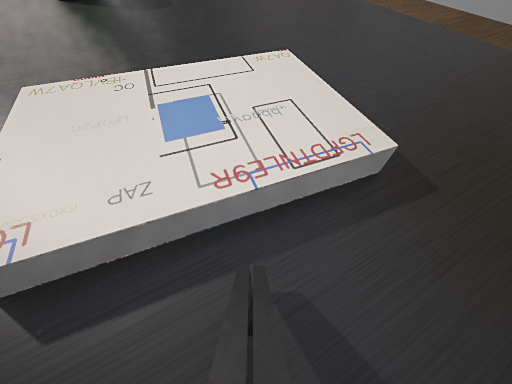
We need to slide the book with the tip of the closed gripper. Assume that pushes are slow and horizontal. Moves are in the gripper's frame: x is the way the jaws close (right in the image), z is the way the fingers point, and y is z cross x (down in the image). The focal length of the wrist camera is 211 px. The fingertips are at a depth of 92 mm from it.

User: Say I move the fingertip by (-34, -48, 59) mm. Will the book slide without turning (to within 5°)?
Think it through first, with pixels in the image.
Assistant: The push goes from (251, 268) to (199, 148).
In the image, it goes mostly up.
The center of mass is at (194, 128).
The push's line passes through the center of mass.
Pushing up, through the center of mass, slides it with almost no turn.
Answer: Yes.

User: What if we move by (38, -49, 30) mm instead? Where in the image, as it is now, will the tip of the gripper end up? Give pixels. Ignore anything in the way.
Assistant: (325, 151)

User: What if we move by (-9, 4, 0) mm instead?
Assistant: (231, 275)

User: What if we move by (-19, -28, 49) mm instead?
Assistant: (222, 181)
